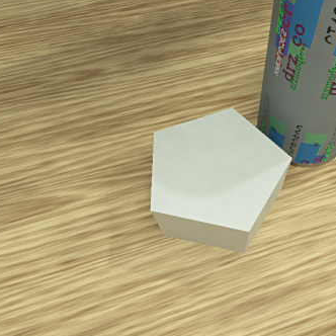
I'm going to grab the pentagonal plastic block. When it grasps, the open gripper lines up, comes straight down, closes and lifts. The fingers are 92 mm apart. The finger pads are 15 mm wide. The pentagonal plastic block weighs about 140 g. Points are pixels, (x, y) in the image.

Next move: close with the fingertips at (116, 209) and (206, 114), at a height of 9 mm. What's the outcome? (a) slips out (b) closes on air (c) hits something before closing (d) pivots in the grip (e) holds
a
